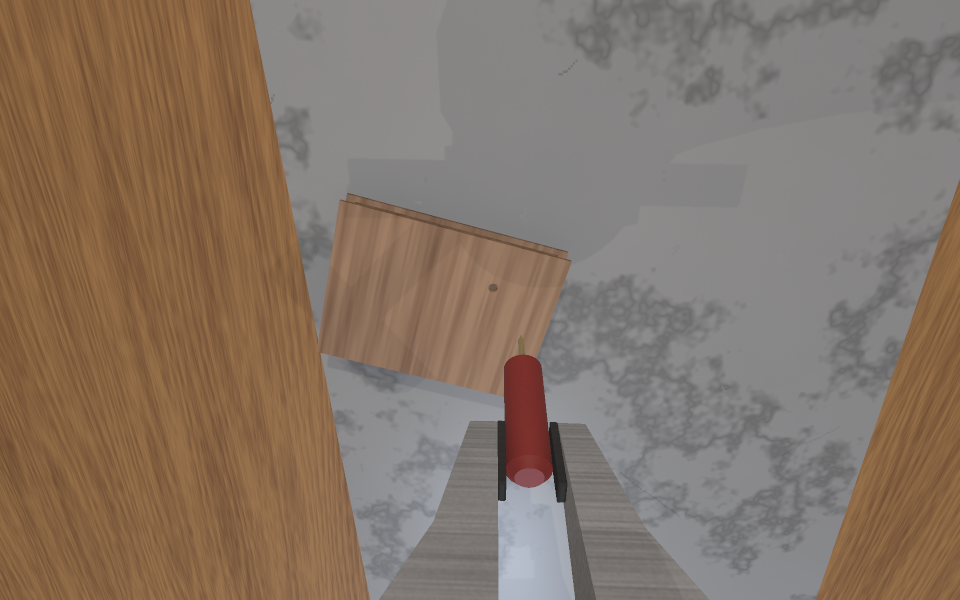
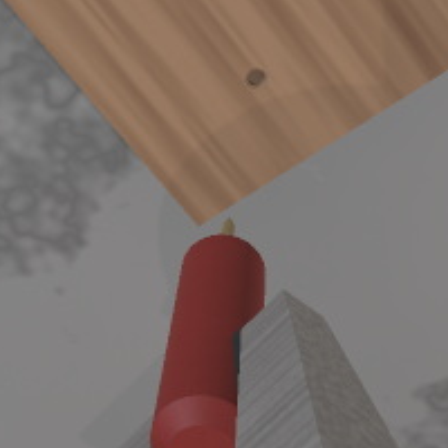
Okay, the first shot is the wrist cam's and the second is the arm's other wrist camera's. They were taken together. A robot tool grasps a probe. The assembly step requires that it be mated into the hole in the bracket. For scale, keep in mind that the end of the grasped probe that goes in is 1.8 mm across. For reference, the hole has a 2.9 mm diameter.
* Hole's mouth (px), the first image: [493, 287]
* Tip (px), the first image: [520, 335]
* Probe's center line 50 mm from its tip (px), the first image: [528, 469]
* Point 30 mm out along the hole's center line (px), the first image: [492, 325]
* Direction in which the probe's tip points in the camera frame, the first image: [0.03, -0.55, 0.84]
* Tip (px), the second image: [229, 217]
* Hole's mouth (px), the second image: [256, 78]
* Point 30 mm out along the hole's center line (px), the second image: [275, 167]
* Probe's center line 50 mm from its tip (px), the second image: [204, 438]
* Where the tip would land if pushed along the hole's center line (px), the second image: [216, 111]
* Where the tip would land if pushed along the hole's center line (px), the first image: [516, 291]
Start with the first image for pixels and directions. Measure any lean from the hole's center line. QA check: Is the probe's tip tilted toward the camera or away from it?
The tip is tilted 9° toward the camera.
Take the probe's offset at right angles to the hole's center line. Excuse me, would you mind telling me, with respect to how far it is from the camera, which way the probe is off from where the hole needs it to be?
Too far from the camera
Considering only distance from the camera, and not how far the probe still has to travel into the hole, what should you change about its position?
Move it closer to the camera
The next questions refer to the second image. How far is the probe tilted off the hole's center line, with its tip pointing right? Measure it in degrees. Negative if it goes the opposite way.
6
